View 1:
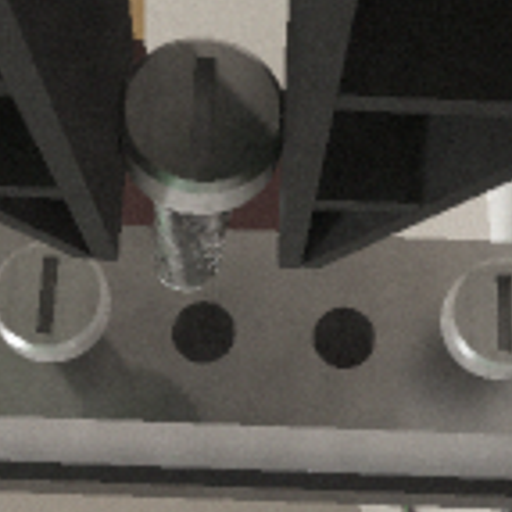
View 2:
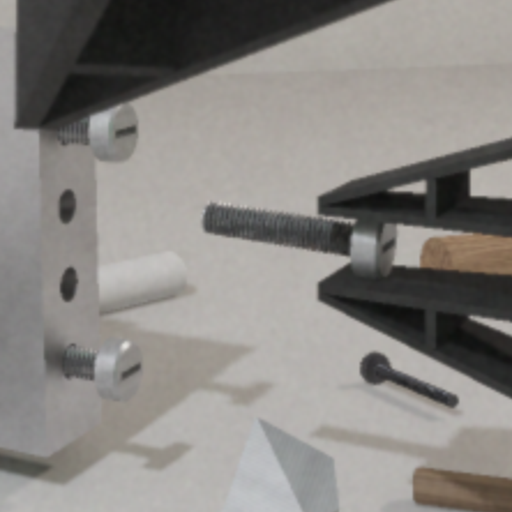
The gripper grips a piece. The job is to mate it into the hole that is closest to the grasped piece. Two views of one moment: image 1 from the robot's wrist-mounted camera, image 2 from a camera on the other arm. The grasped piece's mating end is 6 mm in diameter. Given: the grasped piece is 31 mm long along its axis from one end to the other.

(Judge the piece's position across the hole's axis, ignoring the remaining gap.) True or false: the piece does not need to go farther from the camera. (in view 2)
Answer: False
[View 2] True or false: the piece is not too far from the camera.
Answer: True
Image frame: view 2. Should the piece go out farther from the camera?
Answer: Yes
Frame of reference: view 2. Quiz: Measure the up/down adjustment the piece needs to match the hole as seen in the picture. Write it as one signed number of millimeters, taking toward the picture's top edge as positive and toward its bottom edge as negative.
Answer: -0.7 mm
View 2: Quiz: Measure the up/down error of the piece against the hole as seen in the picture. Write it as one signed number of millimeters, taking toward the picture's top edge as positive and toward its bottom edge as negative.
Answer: +0.7 mm
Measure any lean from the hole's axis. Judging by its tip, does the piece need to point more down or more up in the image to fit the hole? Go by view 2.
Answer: down
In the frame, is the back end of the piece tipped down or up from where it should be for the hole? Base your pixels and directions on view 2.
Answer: down
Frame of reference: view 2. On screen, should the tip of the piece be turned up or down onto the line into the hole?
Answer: down
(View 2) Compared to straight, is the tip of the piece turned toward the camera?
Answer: Yes
